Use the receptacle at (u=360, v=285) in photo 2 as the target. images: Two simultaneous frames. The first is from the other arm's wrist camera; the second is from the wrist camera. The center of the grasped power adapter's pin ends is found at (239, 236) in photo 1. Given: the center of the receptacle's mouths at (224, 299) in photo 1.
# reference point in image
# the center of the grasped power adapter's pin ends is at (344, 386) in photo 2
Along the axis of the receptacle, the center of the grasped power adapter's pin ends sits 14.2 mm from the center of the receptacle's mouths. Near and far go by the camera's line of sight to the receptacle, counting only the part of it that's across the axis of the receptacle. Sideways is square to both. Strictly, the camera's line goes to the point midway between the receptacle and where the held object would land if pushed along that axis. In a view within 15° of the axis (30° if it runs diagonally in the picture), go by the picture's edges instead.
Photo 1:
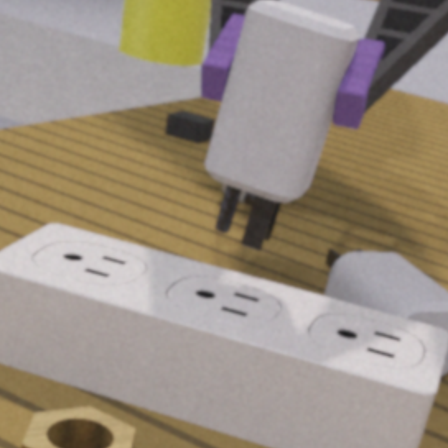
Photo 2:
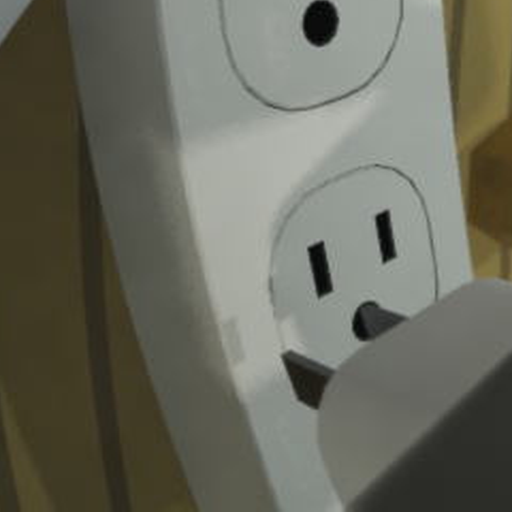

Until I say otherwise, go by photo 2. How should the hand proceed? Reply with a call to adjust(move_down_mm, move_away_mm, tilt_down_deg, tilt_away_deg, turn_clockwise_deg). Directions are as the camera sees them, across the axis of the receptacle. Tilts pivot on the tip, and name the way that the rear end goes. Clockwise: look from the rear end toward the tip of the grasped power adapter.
adjust(-13.4, 10.0, 2, 6, 3)

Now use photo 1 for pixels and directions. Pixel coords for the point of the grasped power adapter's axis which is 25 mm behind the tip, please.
(264, 157)

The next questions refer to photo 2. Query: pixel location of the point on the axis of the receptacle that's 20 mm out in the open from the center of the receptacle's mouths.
(461, 324)

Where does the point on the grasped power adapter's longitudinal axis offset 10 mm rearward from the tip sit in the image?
(394, 408)

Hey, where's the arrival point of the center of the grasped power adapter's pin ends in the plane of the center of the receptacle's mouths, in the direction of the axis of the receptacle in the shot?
(277, 350)

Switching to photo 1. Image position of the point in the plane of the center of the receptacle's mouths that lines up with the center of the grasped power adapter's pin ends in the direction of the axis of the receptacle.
(231, 279)

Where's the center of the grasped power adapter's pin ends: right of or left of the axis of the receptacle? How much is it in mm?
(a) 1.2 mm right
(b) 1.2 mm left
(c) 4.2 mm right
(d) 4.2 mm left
a

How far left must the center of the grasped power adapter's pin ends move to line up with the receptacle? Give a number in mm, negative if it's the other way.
1.2
